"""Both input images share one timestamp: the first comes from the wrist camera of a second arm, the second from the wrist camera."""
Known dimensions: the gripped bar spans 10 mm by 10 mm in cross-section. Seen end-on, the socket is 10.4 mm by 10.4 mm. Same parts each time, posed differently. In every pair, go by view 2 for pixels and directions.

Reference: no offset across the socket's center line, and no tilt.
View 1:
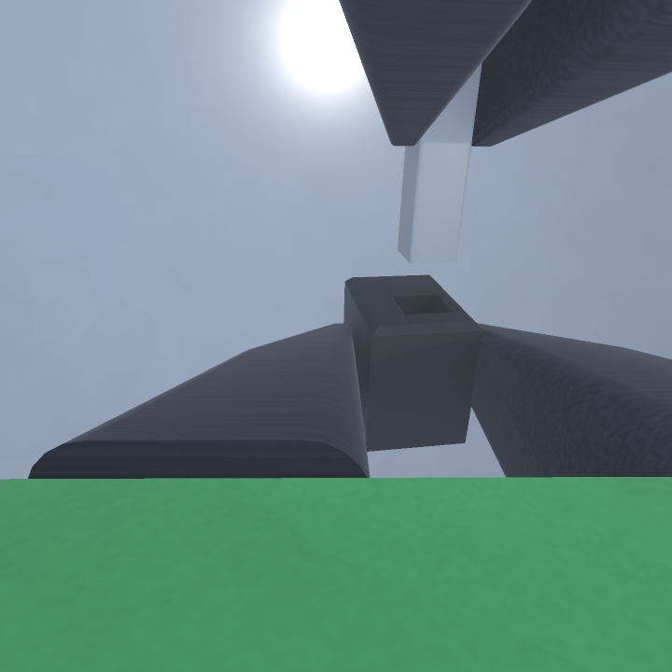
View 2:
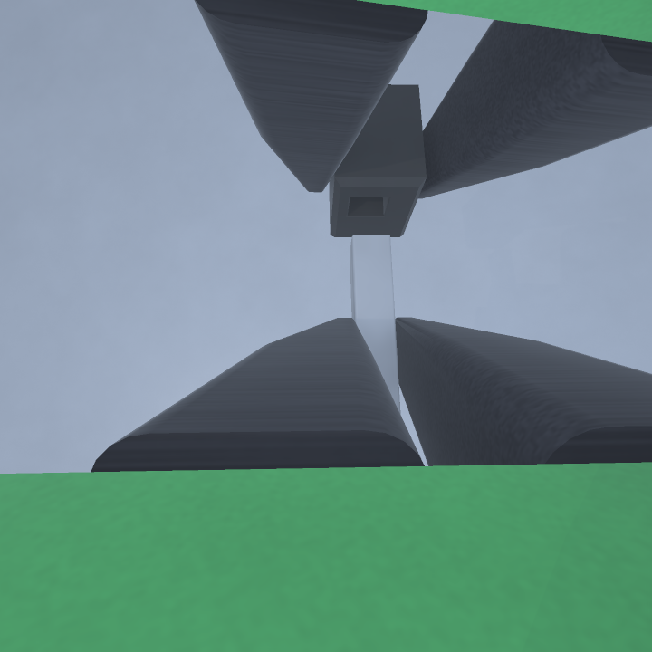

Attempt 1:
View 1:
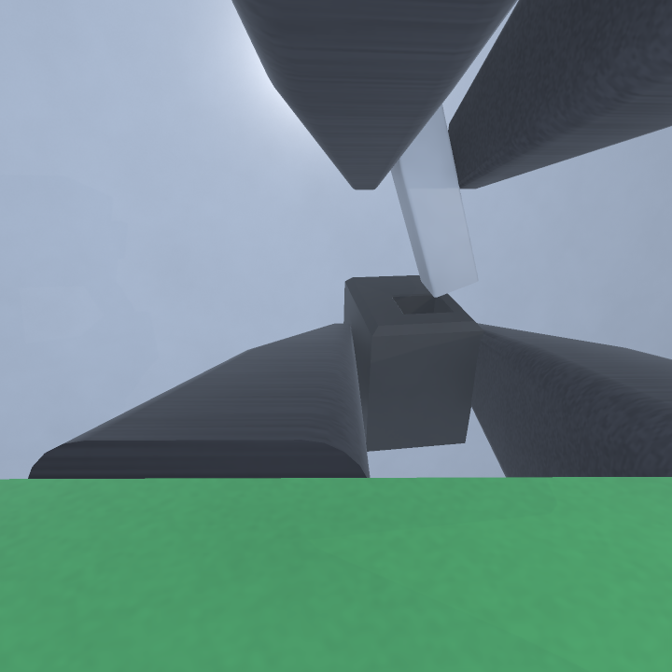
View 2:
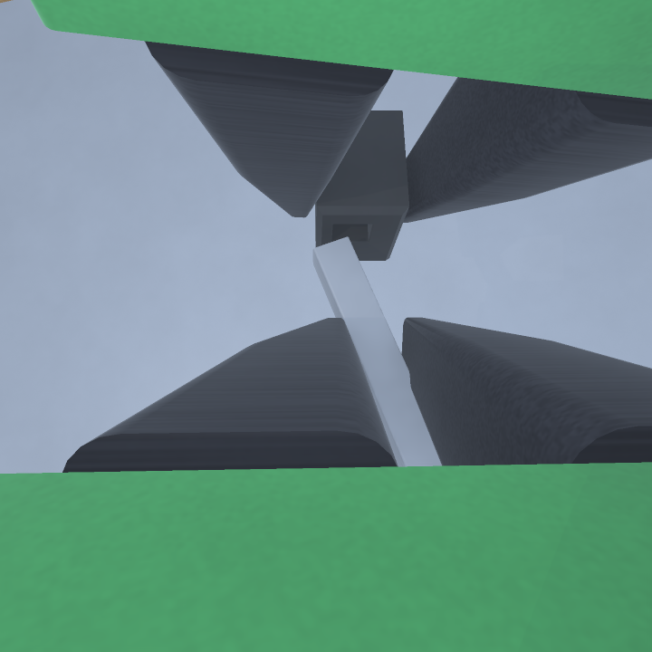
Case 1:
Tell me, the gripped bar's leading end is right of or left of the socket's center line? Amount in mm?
6 mm left
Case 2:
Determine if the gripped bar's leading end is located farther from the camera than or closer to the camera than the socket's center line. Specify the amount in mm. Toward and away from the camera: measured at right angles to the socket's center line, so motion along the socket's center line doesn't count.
0 mm
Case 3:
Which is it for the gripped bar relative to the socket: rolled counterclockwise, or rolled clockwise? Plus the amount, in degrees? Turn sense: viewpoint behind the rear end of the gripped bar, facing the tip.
0°
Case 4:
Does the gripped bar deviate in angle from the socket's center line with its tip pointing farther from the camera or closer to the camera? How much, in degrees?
1° farther
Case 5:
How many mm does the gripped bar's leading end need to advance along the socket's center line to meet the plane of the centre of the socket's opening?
5 mm

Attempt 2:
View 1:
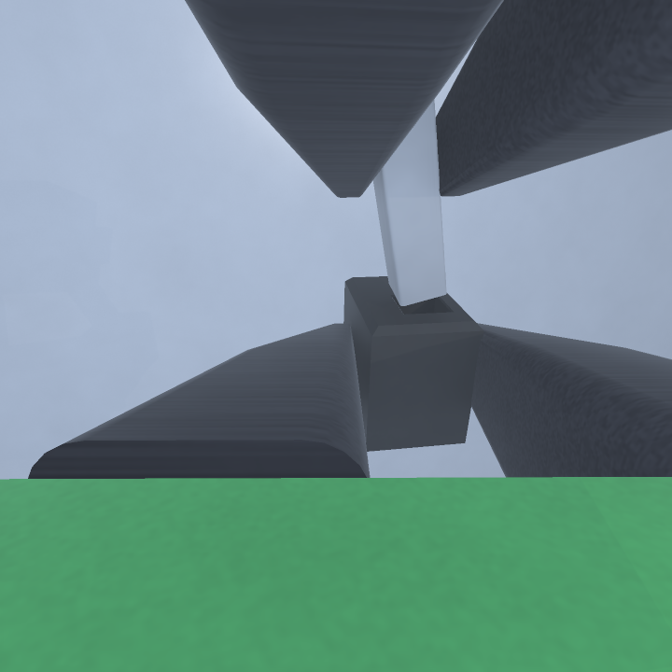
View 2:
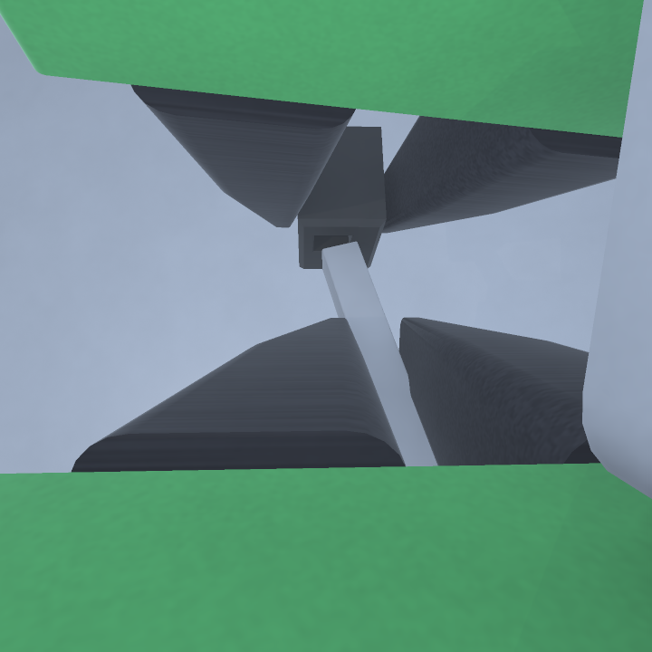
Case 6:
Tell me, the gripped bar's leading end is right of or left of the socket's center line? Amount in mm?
2 mm right
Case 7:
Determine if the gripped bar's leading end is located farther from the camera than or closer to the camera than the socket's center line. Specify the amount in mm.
1 mm closer
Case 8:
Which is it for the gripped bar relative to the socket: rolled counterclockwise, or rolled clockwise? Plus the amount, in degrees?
1° counterclockwise
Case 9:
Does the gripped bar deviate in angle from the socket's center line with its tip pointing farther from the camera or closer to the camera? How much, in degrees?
11° farther
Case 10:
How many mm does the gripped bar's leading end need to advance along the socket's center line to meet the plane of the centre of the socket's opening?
4 mm

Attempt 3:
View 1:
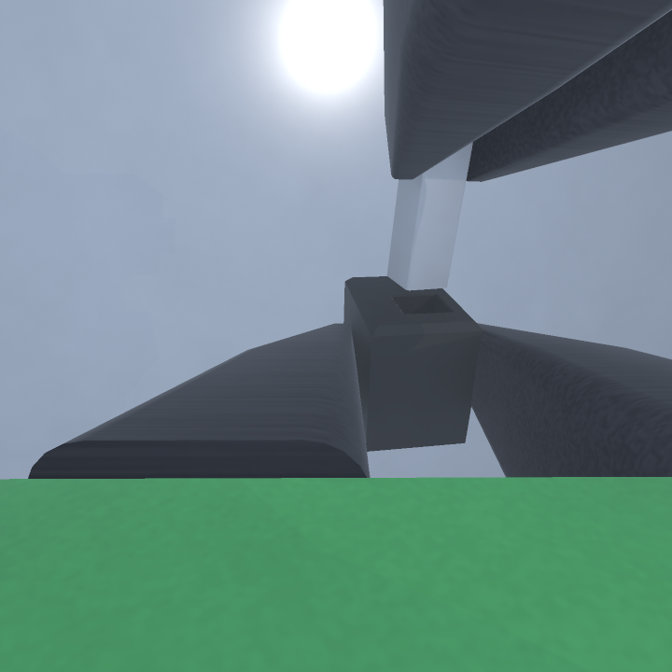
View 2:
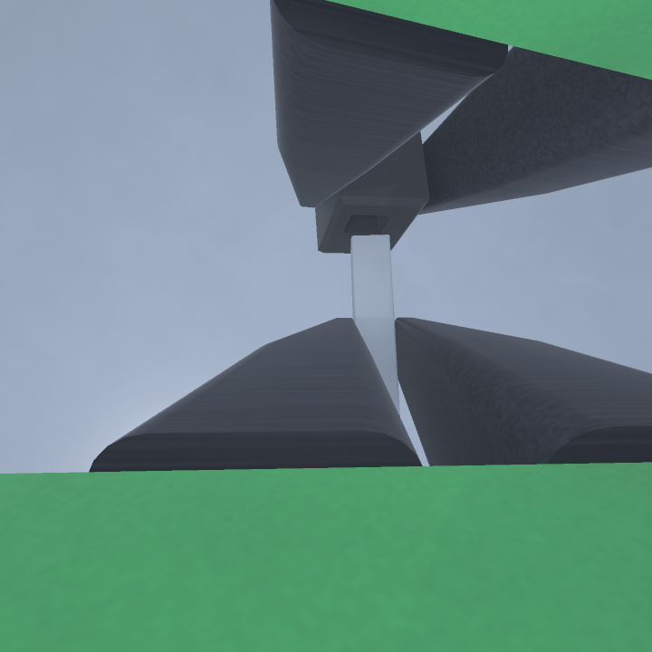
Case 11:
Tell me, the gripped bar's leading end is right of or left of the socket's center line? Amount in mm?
1 mm right
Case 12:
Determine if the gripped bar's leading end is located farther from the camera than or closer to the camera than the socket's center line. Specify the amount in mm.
2 mm farther
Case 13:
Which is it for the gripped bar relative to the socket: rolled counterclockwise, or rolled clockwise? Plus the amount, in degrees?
12° counterclockwise
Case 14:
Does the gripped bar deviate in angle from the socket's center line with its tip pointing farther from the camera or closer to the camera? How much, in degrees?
1° farther
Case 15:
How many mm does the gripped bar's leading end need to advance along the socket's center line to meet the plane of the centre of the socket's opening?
5 mm

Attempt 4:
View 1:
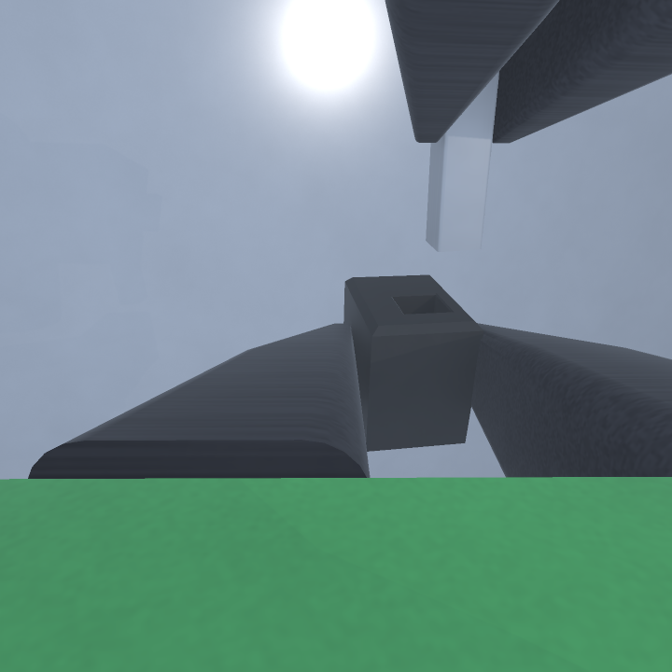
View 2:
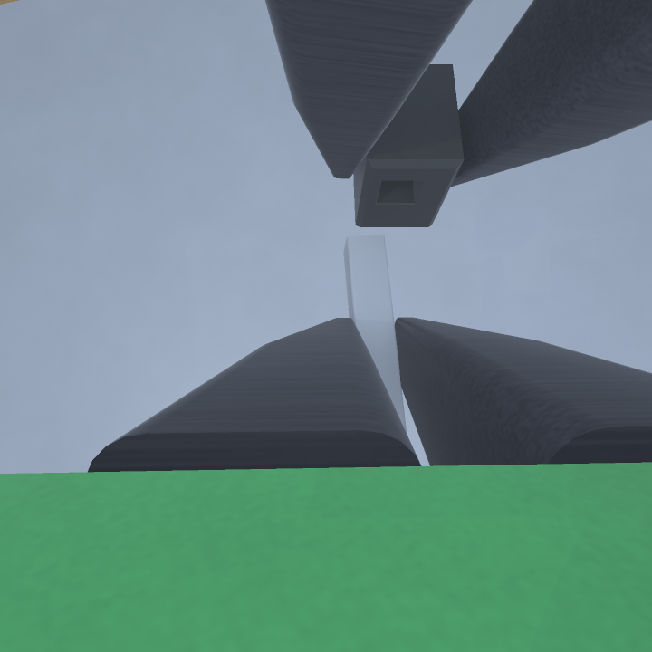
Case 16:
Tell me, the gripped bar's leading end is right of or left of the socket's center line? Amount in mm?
10 mm left
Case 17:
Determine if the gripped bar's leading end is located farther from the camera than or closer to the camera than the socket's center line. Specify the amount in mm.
6 mm farther
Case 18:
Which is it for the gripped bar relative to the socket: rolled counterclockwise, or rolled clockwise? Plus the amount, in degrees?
2° clockwise
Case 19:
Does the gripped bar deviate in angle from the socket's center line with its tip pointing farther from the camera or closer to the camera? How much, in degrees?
1° closer
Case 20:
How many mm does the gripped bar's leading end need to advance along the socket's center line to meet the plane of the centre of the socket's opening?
11 mm
